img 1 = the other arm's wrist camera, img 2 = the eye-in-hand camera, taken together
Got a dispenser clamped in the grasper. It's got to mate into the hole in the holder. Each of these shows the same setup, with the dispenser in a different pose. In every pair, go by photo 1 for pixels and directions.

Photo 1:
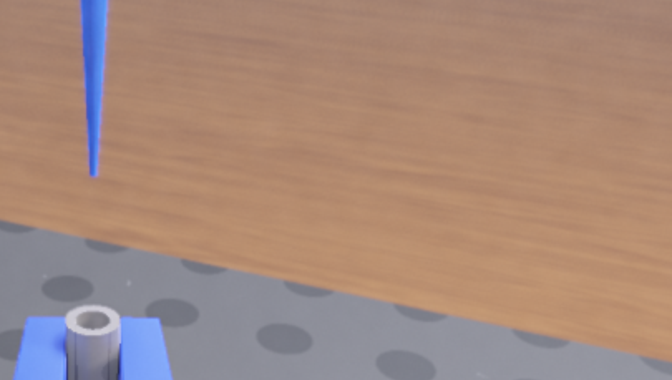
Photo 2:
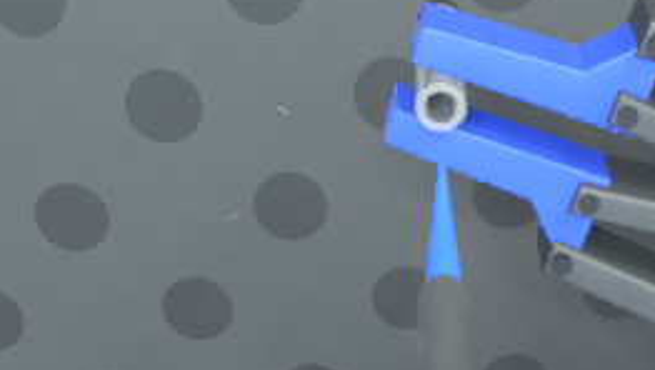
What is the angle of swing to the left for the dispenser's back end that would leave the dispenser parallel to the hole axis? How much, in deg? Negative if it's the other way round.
0
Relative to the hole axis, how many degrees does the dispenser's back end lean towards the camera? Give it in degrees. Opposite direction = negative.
0
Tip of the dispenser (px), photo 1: (93, 175)

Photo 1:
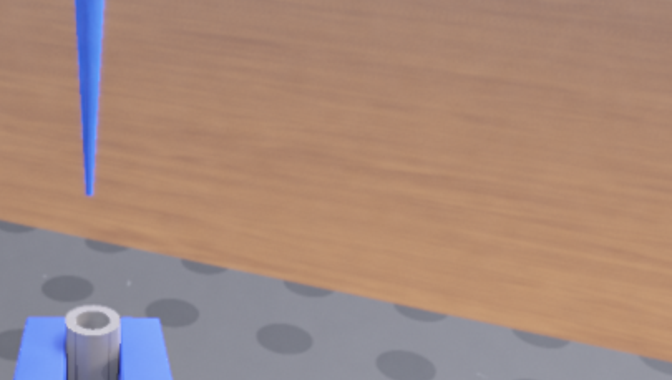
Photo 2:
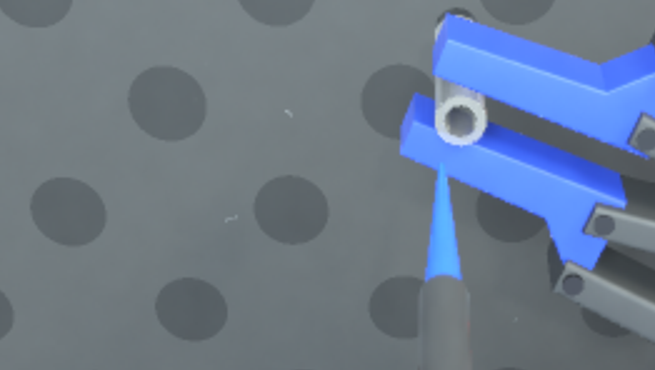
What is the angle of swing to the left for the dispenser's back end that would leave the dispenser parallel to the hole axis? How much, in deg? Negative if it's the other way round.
0
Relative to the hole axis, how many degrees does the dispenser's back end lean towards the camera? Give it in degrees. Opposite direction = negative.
0
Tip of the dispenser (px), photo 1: (89, 194)

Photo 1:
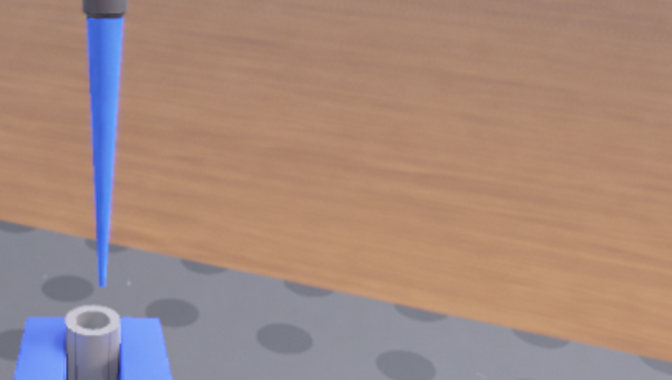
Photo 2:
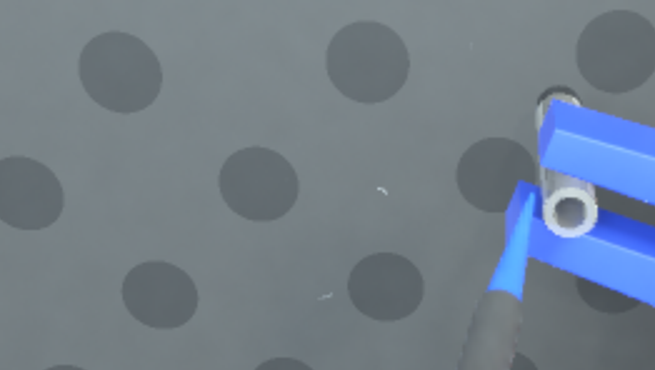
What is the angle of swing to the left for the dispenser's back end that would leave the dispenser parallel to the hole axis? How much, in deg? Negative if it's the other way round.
0
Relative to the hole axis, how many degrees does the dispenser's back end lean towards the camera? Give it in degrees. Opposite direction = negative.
-8
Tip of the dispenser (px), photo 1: (102, 285)

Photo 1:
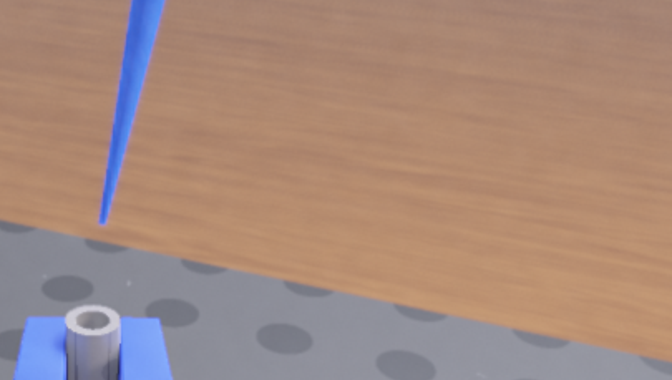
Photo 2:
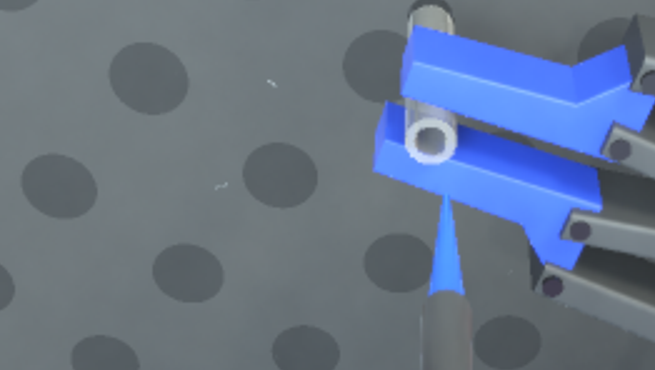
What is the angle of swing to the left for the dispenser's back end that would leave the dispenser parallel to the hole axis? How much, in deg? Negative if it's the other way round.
10
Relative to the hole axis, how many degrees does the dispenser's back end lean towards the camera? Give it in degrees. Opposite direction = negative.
-4
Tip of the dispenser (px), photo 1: (102, 223)

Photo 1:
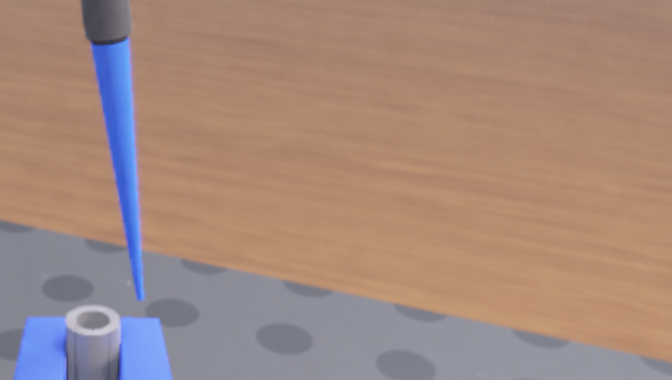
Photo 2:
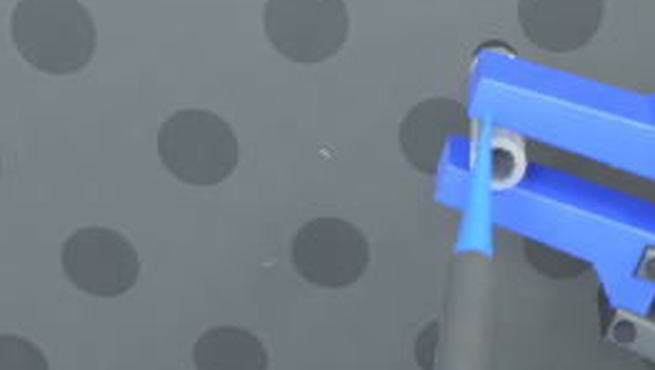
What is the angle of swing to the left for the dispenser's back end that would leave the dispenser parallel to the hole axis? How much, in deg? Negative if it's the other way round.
-8
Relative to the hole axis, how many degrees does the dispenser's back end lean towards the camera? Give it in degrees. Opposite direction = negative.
0
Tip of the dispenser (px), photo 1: (140, 299)

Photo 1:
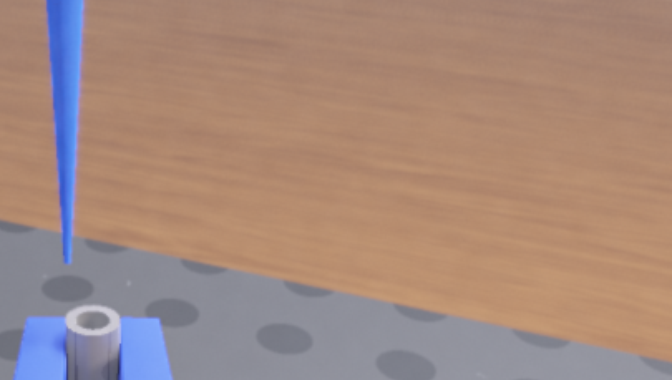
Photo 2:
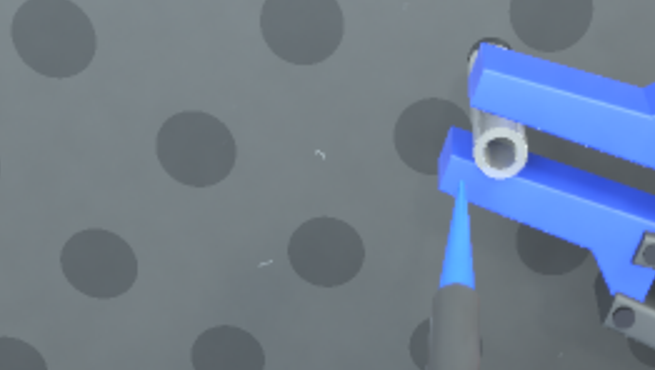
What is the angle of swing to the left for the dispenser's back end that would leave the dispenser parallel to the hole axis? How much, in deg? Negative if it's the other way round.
0
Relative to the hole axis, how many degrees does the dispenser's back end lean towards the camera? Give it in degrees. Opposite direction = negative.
-2
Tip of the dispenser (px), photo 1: (67, 262)
